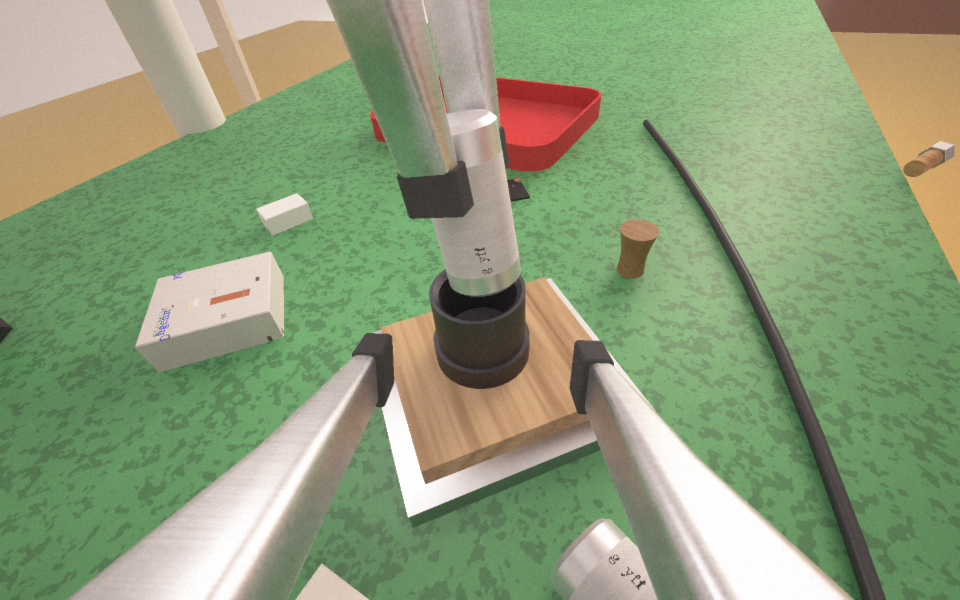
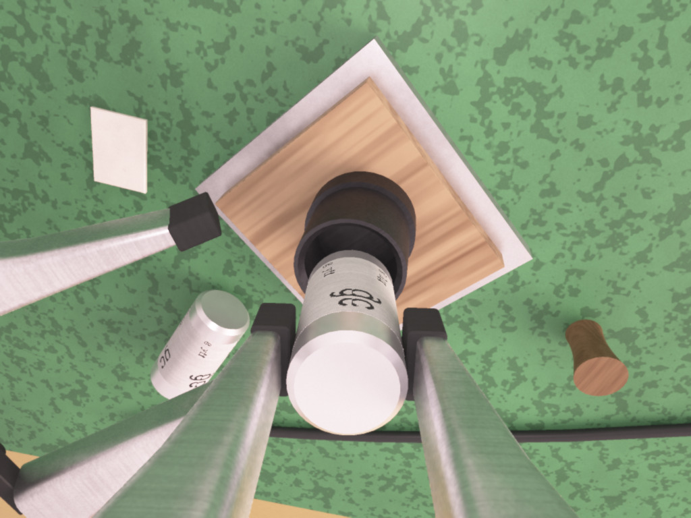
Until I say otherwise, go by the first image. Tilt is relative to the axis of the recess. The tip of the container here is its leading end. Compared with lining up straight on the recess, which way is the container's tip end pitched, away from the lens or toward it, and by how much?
Toward the lens, 10.1°

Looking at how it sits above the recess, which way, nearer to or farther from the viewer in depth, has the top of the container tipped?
Away from the viewer

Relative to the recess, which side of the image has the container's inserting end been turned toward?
Right

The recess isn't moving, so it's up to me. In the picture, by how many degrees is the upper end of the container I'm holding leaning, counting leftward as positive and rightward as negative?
6.8°

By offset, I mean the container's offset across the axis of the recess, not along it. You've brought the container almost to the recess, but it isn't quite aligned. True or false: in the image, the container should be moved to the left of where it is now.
True
